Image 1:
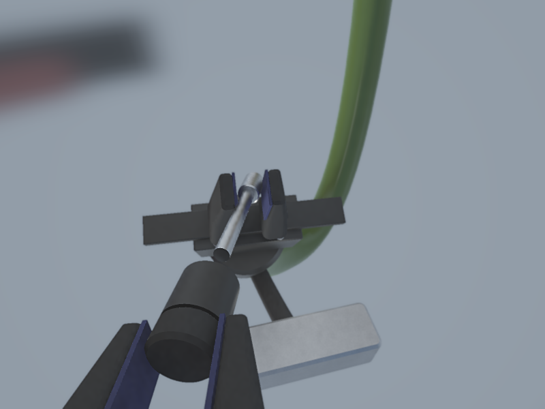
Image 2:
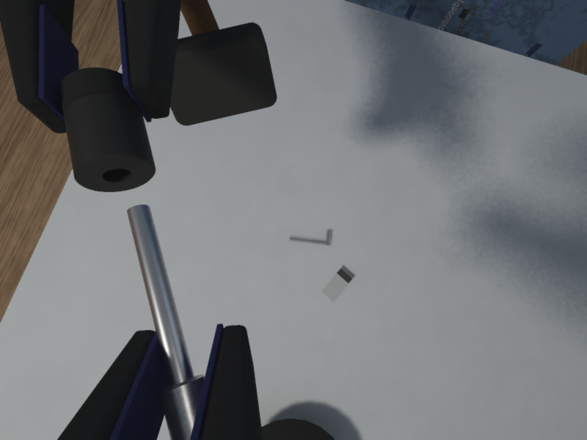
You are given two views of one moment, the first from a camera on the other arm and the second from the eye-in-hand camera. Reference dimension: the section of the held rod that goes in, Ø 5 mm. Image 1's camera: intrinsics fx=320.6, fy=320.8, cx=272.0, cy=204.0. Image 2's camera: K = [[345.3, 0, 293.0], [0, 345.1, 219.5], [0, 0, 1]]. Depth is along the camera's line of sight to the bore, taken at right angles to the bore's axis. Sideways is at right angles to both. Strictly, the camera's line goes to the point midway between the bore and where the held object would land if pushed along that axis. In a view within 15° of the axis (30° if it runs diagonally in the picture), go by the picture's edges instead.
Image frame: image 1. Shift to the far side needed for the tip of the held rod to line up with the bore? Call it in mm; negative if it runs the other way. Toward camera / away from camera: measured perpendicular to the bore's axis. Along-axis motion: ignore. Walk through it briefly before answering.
Image 1: tip at [221, 254], bore at [210, 283]
Image 2: tip at [138, 209], bore at [117, 175]
Let g be the gap along the axis, d the offset away from image 1's camera, and s the offset to the right in image 1
s ≈ -0.1 mm
In image 1 it looks 8.4 mm out along the axis: 0.72 g - 0.7 d = 8.4
In image 2 it looks 2.9 mm across the axis (right is positive): -0.72 d + 0.7 s = 2.9
Solving: g = 7.7 mm, d = -4.1 mm
Final answer: 4.1
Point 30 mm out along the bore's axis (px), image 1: [233, 224]
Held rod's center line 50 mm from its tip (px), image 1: [253, 182]
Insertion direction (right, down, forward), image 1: [-0.11, 0.49, -0.87]
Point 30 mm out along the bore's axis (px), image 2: [144, 305]
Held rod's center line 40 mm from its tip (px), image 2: [183, 389]
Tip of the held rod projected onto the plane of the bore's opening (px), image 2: [132, 180]
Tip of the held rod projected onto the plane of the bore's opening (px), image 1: [214, 272]
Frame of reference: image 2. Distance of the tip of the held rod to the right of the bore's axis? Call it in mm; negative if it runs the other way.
2.8
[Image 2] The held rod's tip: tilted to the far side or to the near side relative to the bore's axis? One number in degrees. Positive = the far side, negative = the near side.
1
